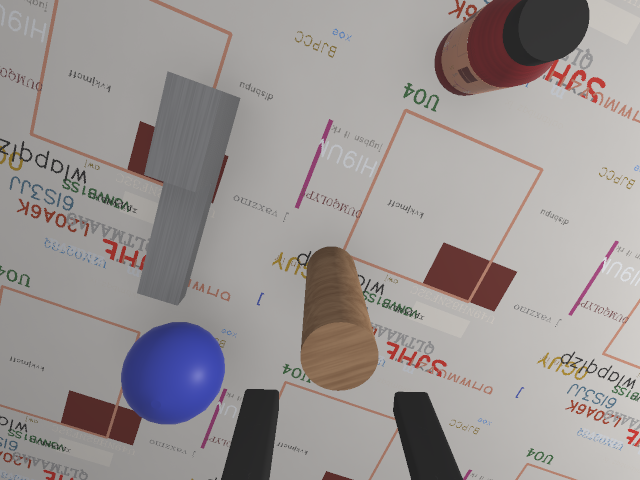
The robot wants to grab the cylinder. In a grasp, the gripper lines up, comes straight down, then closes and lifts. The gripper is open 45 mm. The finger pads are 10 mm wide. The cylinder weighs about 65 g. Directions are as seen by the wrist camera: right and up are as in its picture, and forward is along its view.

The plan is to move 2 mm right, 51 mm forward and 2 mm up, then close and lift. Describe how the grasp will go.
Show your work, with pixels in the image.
Open fingertips: (292, 357) and (378, 358)
Their height above the table: 86 mm
Way in: clear.
The fingers overlap it by 25 mm from their tips.
They meet a corner or a slope.
That's too steep for friction to hold.
Answer: It slips out as the fingers close.

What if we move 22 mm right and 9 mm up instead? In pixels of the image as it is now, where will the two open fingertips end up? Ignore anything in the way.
(334, 376) and (448, 379)

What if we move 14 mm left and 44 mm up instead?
(242, 287) and (357, 289)

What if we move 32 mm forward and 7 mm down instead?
(286, 387) and (380, 389)

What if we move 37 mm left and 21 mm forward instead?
(199, 381) and (300, 383)

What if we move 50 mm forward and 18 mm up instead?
(289, 326) and (375, 328)

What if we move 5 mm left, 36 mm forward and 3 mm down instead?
(277, 375) and (370, 376)

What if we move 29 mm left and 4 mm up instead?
(204, 391) and (319, 393)
